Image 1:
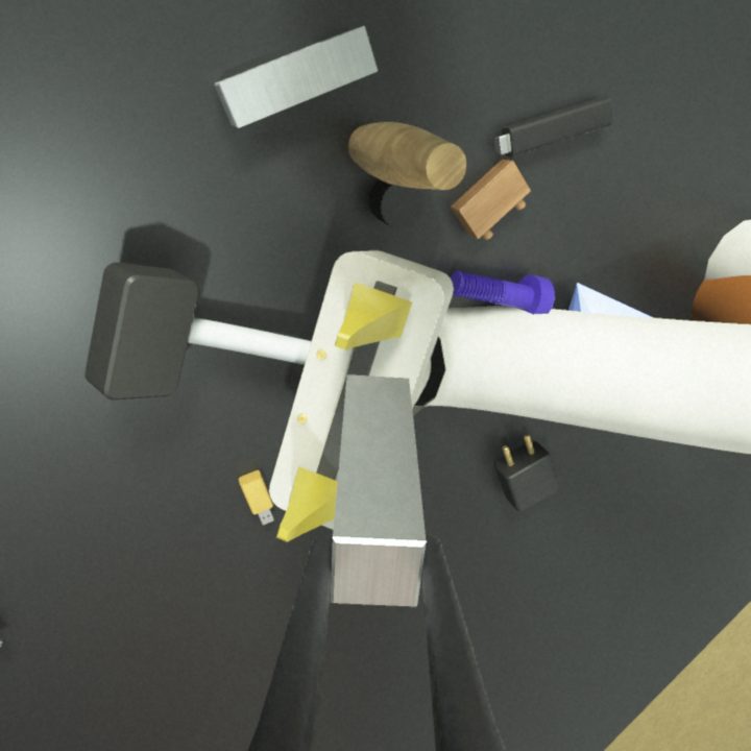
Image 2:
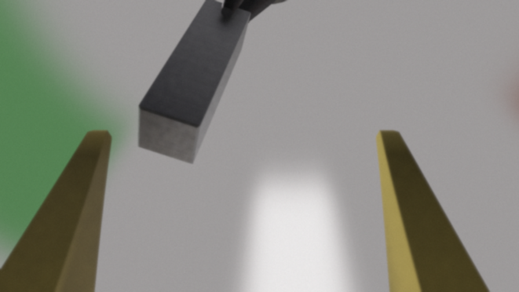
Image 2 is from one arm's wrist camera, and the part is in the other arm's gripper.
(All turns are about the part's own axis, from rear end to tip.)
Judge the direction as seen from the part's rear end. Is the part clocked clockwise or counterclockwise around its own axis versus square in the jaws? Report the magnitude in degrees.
4° clockwise
